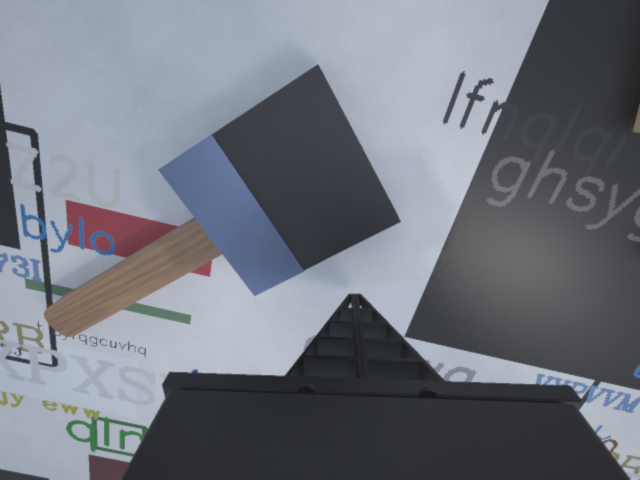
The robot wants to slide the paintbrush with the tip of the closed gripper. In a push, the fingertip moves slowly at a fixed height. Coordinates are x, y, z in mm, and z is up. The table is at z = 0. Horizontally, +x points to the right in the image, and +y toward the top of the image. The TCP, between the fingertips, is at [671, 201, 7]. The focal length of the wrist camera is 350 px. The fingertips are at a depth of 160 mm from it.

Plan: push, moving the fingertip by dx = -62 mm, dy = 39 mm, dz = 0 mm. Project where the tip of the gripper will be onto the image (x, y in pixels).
[210, 214]

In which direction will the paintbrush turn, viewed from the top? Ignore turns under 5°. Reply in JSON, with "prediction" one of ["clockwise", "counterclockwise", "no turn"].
{"prediction": "no turn"}

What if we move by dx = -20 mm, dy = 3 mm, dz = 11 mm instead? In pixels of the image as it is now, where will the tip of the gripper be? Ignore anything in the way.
[308, 304]

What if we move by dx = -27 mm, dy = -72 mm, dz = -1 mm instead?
[300, 408]
